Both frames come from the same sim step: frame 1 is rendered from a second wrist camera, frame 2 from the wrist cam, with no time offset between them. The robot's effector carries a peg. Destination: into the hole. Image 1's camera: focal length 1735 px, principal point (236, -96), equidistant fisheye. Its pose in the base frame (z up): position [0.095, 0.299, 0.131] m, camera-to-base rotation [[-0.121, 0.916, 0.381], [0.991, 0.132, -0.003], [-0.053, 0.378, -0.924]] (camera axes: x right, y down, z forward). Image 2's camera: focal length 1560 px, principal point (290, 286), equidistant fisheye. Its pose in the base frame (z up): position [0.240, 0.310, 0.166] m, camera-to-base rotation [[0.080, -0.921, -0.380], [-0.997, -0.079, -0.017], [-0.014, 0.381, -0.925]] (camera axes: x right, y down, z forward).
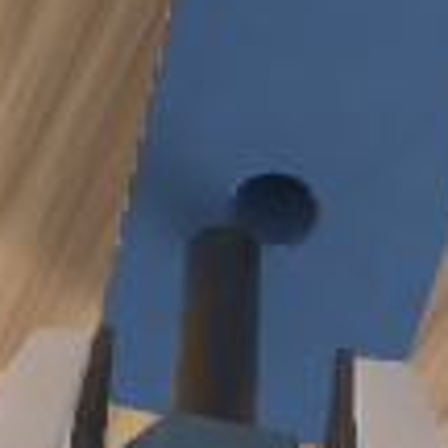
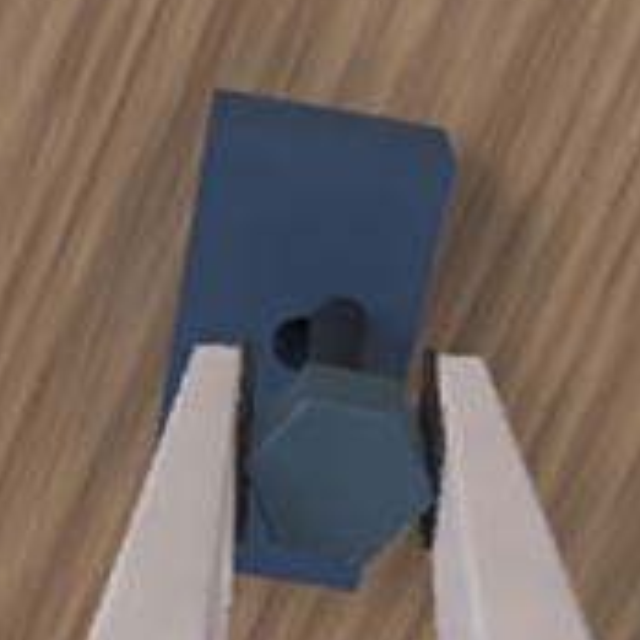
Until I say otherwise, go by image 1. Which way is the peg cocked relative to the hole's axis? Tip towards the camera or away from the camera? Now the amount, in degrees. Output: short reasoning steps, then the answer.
If it were straight, the peg would be seen about 34° from end-on
It's seen about 36° from end-on
Its rear end leans 36 - 34 = 2° away from the camera, so its tip points towards the camera
=> 2° towards
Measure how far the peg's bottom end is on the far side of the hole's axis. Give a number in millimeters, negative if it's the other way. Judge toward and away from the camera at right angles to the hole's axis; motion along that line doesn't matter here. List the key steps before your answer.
Image 1: tip at (223, 254), hole at (273, 211)
Image 2: tip at (341, 323), hole at (305, 346)
Let g be the gap along the axis, d the offset away from image 1's camera, and s the offset to the right in image 1
s ≈ -3.7 mm
In image 1 it looks 3.7 mm out along the axis: 0.54 g + 0.84 d + 0.02 s = 3.7
In image 2 it looks -2.5 mm out along the axis: 0.42 g - 0.91 d - 0.02 s = -2.5
Solving: g = 1.5 mm, d = 3.5 mm
=> 3.5
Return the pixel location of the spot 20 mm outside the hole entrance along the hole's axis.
(263, 362)
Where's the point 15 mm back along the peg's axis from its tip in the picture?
(215, 371)
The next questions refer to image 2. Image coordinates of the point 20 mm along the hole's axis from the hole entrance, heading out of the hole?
(304, 432)
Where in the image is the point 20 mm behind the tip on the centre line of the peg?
(339, 402)
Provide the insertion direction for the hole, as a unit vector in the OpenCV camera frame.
[0.01, -0.38, 0.92]
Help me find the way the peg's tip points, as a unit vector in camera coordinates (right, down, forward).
[0.04, -0.35, 0.93]
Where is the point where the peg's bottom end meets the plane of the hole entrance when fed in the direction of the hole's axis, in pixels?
(341, 317)
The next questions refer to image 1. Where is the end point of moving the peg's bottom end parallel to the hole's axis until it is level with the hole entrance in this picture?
(224, 243)
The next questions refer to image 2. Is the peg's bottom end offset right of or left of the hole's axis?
Right
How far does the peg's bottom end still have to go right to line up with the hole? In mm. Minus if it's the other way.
-3.9
